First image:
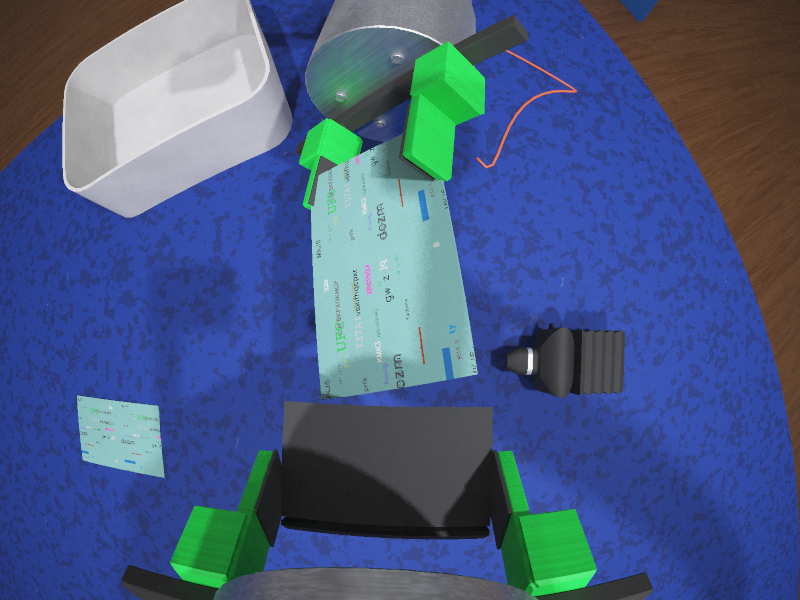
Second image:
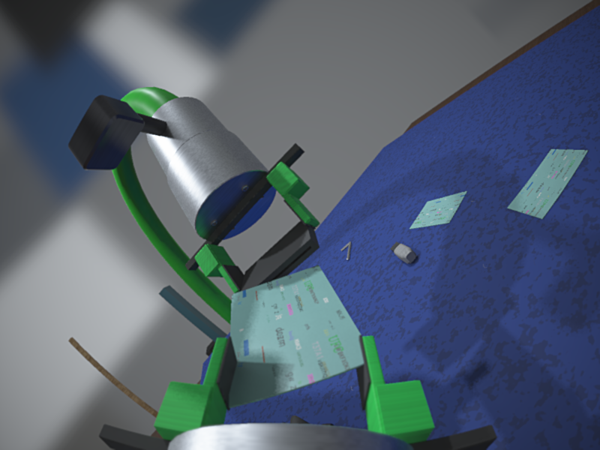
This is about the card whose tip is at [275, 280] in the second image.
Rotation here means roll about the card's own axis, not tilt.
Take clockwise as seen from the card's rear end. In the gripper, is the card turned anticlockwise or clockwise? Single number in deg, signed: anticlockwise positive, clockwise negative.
15

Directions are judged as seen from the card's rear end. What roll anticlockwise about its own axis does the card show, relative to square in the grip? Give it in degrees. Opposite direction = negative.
15

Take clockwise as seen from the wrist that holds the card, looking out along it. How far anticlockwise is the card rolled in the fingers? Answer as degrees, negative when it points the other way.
15
